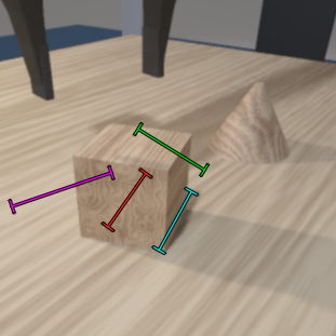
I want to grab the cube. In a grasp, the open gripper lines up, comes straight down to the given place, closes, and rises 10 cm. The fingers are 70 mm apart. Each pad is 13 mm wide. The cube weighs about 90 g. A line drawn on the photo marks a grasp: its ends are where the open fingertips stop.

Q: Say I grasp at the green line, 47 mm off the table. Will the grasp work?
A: No.
